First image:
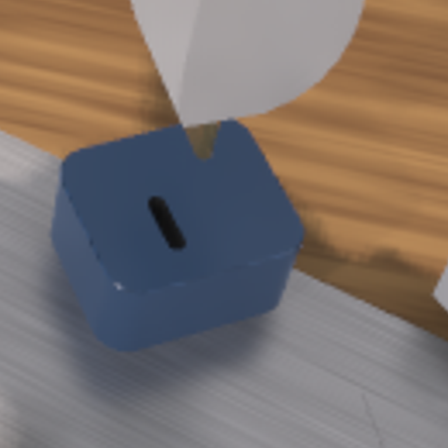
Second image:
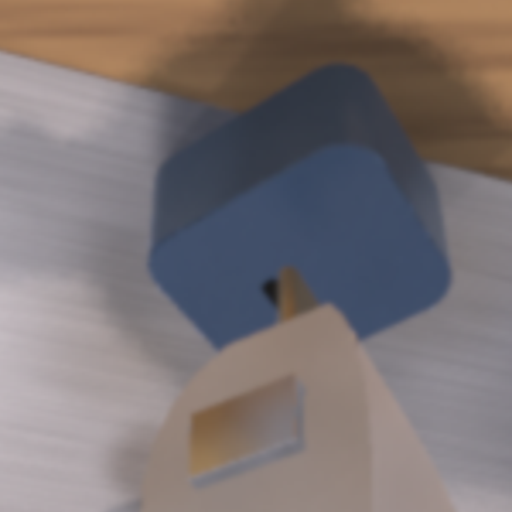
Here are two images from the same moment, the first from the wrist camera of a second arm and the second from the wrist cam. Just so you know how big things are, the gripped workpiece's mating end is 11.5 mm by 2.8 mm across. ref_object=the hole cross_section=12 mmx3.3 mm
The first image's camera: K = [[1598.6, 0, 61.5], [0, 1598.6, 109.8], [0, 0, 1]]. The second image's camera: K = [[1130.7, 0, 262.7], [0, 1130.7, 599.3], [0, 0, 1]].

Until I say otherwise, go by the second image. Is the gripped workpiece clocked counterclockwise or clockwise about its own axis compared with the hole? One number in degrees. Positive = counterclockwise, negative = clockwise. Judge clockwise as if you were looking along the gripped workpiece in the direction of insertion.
-5
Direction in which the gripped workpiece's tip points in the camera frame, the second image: [-0.01, -0.82, 0.57]
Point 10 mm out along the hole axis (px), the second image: [289, 354]
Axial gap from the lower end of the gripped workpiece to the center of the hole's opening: 11.0 mm
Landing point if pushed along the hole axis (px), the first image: [185, 173]
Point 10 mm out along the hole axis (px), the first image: [175, 188]
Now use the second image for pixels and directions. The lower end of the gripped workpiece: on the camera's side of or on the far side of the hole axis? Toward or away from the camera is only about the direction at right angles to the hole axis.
Camera's side
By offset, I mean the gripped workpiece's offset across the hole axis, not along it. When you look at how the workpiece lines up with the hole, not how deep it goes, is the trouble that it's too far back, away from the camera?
No
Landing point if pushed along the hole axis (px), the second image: [300, 243]
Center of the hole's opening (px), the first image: [166, 223]
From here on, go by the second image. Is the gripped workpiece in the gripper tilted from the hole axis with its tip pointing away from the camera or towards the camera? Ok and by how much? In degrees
0 degrees
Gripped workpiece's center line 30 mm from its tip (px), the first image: [224, 16]
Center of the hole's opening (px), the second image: [288, 307]
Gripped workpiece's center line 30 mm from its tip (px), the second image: [310, 462]
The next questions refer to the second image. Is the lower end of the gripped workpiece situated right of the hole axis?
Yes
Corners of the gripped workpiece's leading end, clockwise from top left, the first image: [177, 113], [191, 110], [212, 157], [197, 160]
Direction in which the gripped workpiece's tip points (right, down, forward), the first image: [-0.09, 0.64, 0.76]
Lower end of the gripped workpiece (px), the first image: [194, 135]
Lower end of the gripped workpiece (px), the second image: [302, 295]
